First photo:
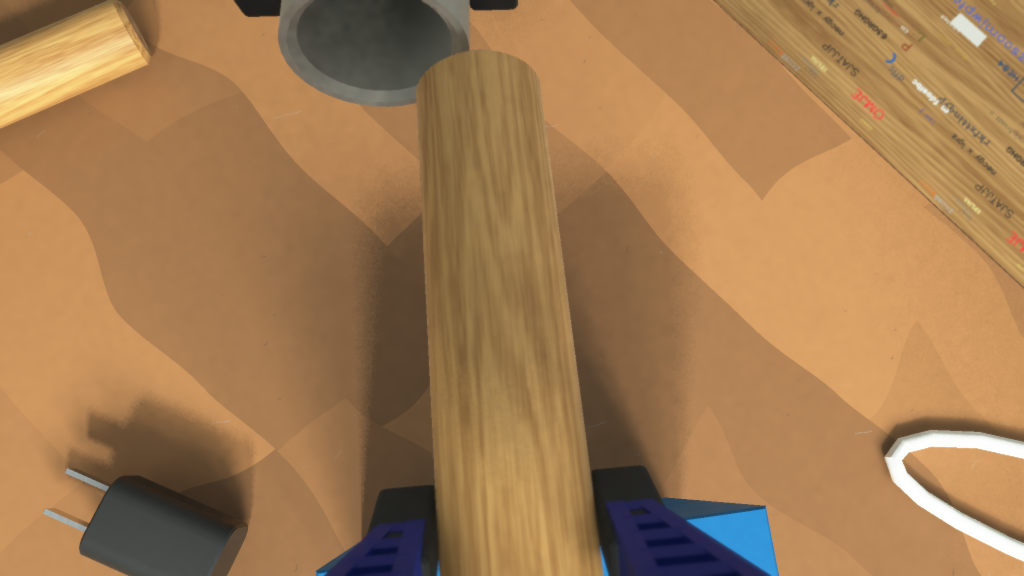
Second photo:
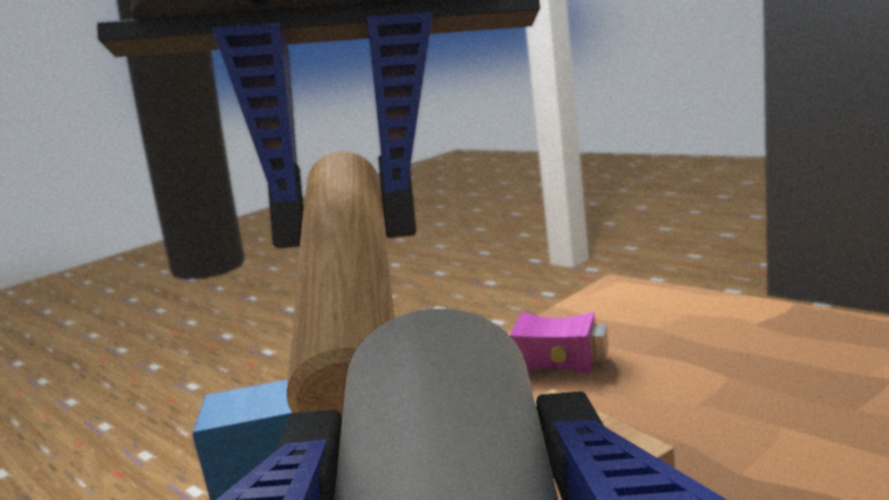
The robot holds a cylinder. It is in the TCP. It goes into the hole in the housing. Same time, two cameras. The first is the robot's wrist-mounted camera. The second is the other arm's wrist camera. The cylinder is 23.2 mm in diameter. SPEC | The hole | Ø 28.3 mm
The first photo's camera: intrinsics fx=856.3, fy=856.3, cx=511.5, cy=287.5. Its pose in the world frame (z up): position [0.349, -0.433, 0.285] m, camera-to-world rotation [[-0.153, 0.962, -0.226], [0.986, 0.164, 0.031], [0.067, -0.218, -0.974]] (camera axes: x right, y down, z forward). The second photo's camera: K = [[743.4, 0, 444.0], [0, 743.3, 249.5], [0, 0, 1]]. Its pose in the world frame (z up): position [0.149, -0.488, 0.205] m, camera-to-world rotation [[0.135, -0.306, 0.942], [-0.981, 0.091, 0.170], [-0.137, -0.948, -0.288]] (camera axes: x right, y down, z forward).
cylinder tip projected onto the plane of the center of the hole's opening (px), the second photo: [343, 415]
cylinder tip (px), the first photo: [477, 85]
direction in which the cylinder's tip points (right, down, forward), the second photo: [0.12, 0.49, -0.86]
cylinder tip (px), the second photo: [345, 400]
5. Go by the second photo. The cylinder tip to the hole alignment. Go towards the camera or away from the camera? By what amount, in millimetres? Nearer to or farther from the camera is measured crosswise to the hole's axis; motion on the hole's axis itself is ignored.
8 mm towards
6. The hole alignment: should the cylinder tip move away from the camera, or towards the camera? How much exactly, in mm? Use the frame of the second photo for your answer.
8 mm towards
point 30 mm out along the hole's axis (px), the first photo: [367, 191]
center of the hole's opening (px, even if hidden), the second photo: [437, 384]
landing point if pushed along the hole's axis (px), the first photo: [477, 67]
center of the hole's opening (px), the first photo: [375, 49]
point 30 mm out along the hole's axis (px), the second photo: [431, 300]
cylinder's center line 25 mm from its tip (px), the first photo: [487, 198]
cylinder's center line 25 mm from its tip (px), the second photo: [344, 327]
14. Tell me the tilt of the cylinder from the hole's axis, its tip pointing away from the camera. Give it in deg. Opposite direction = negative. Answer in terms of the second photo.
+1
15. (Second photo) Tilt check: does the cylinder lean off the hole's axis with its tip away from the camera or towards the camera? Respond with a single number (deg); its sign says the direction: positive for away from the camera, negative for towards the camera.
+1
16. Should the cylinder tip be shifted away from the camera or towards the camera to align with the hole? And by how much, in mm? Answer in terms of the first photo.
3 mm towards
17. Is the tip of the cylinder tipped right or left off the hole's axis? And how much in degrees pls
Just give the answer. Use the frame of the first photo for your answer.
4° left
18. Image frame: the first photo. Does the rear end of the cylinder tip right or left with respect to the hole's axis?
right
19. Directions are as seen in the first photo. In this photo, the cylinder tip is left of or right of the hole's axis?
right
